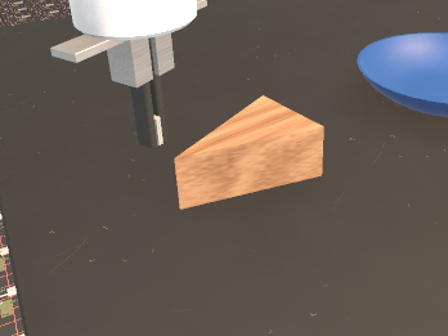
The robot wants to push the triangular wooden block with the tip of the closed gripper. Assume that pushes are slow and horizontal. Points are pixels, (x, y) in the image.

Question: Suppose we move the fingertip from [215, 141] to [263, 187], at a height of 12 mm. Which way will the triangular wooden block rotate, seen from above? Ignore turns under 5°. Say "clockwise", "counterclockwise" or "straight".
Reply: counterclockwise
